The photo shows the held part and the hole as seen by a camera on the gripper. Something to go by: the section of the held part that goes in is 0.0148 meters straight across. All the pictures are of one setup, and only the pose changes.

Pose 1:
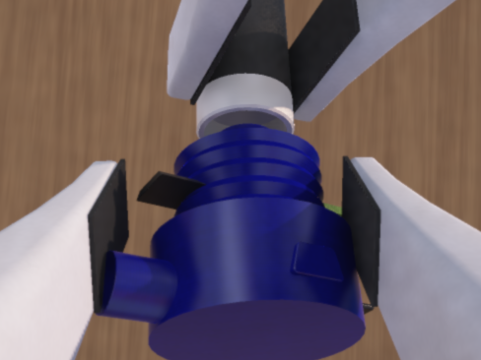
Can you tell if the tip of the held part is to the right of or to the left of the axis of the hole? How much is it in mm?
left, 0.1 mm
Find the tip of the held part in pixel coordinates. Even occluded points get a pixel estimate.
(245, 140)

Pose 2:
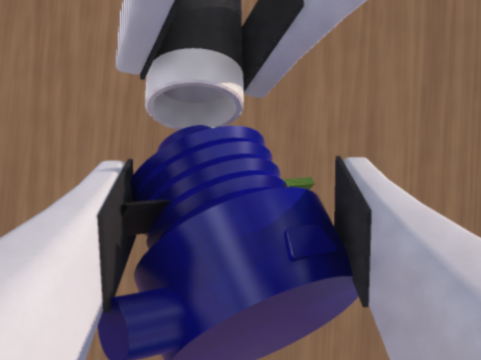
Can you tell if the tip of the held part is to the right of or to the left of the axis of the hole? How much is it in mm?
left, 1.4 mm
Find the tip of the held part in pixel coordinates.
(186, 143)

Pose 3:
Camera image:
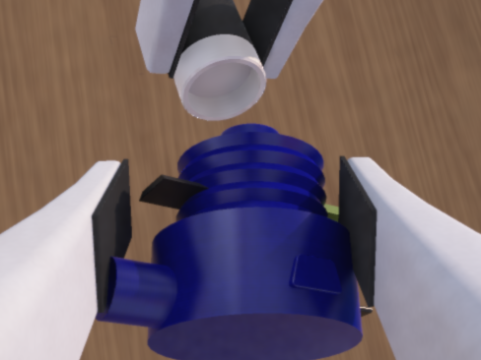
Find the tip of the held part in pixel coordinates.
(250, 138)
